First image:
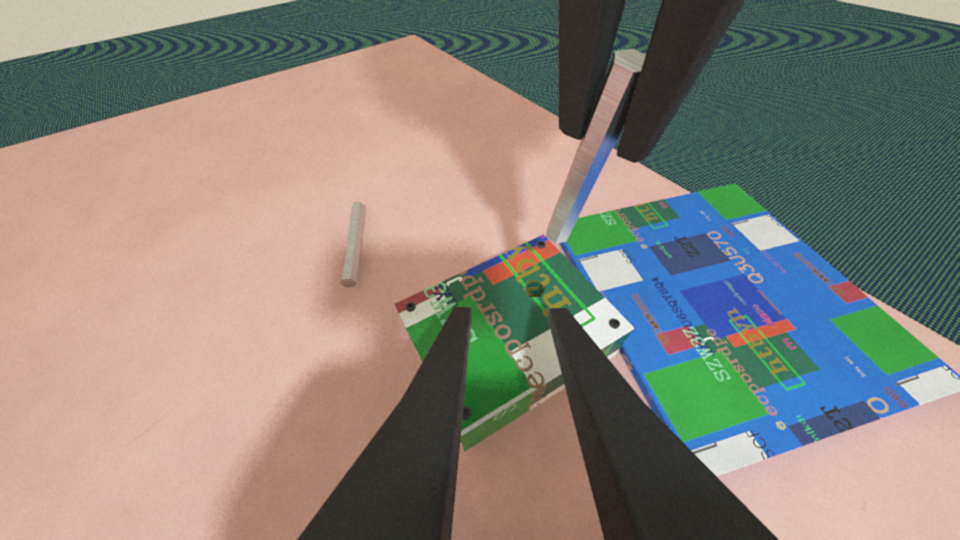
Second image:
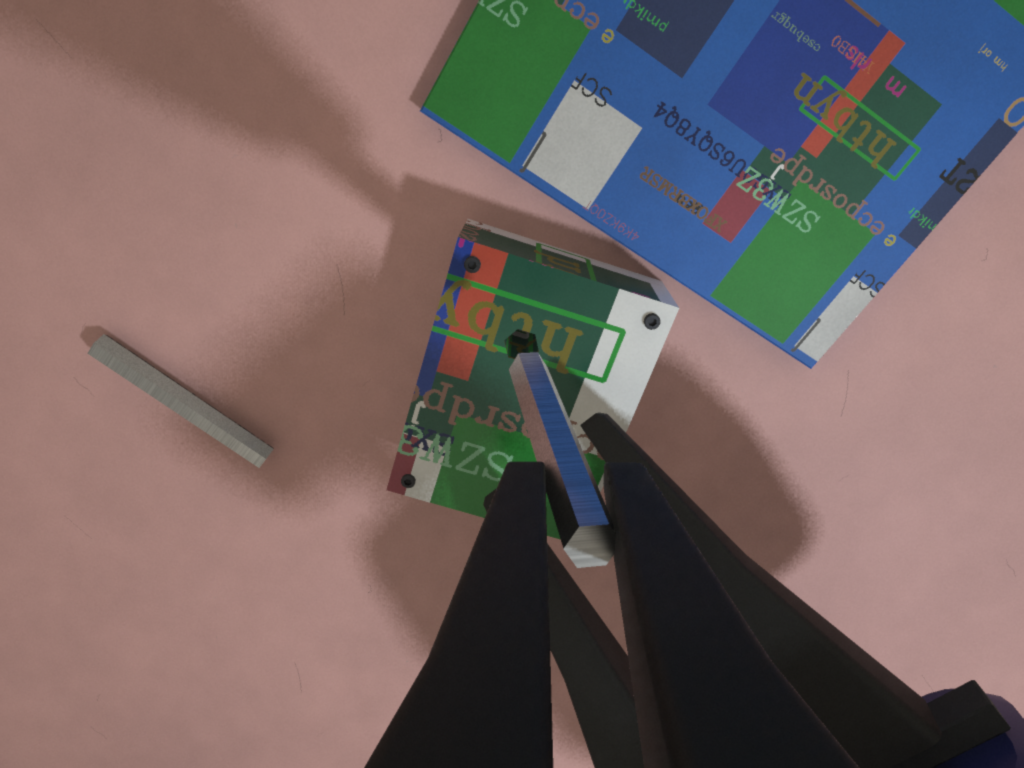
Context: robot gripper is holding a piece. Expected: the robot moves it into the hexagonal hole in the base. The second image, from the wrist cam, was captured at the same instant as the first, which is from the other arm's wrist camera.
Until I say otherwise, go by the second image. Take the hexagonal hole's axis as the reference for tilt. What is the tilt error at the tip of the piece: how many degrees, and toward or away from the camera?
2.9° toward the camera
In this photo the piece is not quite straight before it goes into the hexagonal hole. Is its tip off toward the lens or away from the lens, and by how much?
Toward the lens, 2.9°
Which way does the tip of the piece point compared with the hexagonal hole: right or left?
Left
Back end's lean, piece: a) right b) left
a
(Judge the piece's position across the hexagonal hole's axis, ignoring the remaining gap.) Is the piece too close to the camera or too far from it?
Too close
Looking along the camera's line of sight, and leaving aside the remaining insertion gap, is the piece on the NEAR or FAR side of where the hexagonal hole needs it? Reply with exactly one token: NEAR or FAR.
NEAR
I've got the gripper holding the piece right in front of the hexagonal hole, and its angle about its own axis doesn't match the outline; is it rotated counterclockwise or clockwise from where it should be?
It's rotated 17.8° counterclockwise from where it should be.
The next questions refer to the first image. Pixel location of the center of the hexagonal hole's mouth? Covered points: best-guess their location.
(534, 288)
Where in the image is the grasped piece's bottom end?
(556, 234)
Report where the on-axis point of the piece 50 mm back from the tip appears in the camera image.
(610, 112)
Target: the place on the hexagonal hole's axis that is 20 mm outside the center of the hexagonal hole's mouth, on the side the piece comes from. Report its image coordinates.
(539, 259)
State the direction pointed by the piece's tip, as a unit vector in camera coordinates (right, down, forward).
[-0.05, 0.48, 0.88]
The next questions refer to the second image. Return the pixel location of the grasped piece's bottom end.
(528, 368)
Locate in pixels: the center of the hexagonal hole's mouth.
(521, 345)
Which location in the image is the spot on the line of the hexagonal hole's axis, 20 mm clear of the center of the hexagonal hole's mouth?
(519, 373)
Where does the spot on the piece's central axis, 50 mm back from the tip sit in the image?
(575, 497)
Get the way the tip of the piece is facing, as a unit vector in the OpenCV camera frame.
[-0.13, -0.44, 0.89]
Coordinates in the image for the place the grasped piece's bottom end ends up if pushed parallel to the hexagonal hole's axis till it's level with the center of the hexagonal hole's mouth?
(529, 325)
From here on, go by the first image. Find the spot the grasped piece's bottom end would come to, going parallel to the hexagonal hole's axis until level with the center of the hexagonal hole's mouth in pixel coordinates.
(546, 282)
